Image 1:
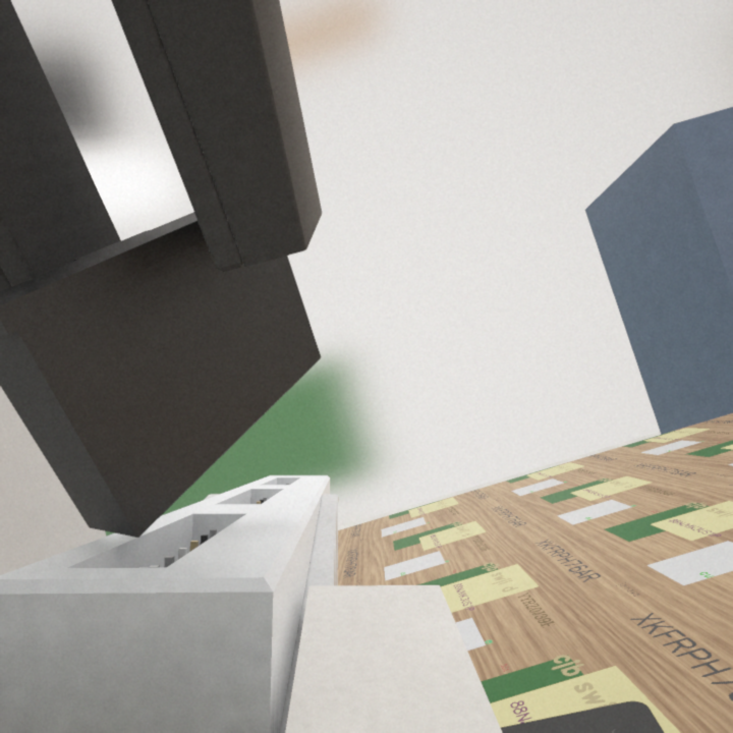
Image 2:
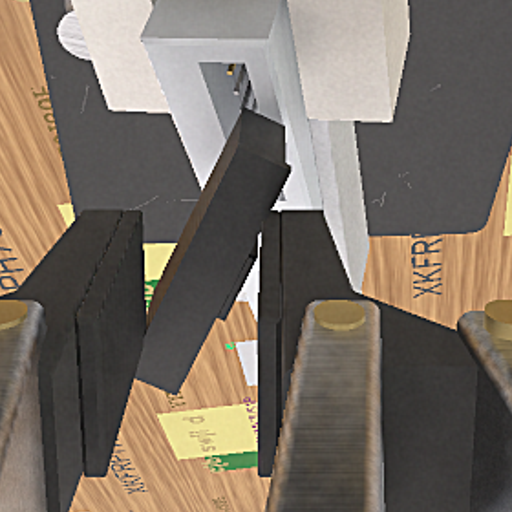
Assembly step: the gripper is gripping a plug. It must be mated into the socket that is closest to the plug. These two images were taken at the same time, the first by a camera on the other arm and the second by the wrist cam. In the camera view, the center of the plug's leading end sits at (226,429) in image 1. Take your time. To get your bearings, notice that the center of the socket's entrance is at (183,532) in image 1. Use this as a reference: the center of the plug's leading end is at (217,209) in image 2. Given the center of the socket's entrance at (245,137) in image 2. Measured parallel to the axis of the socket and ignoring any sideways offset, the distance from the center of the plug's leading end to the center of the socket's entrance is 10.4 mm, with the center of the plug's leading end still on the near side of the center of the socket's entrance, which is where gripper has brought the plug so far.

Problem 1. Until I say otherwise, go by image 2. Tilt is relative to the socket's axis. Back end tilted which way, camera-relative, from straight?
Toward the camera.
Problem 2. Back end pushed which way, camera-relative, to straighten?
Away from the camera.
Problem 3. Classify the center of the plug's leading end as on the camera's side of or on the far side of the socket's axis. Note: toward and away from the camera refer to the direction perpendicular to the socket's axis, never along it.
Far side
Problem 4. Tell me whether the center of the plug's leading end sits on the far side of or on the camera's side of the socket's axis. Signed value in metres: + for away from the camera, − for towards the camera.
0.005
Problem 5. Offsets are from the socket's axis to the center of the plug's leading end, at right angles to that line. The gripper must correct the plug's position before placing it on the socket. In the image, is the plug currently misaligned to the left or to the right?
To the left
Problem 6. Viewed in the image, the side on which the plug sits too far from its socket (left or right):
Left
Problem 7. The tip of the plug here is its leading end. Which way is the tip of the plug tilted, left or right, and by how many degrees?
Left, 3 degrees
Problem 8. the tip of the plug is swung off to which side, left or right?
left
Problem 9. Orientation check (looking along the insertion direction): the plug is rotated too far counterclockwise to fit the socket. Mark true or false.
False
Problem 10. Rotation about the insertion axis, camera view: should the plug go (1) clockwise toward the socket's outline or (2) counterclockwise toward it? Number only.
2
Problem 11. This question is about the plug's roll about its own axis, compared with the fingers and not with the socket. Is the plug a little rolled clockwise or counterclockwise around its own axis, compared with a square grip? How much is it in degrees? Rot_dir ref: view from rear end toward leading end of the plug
26° clockwise
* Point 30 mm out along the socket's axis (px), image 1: (198,245)
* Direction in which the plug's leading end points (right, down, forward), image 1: [0.26, 0.87, 0.42]
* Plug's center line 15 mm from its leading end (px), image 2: (210,251)
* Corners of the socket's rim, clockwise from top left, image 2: (197,62), (244,63), (286,201), (246,198)
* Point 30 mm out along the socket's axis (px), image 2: (191,315)
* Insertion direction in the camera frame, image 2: [0.21, -0.72, 0.66]
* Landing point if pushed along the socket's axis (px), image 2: (234,155)
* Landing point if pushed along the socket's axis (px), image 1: (222,526)
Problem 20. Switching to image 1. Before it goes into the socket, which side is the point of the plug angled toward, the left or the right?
It's angled toward the right.
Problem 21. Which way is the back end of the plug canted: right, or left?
It's canted left.
